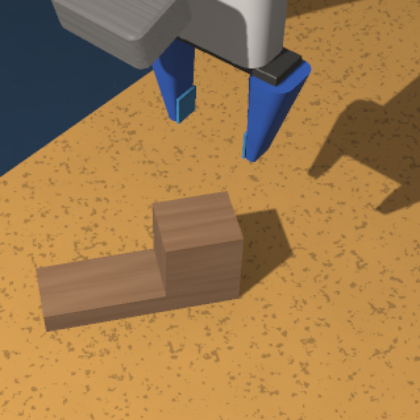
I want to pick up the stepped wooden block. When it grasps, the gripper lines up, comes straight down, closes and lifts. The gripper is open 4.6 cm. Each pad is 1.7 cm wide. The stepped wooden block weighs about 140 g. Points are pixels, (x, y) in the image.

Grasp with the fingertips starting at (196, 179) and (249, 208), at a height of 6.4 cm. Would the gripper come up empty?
Yes
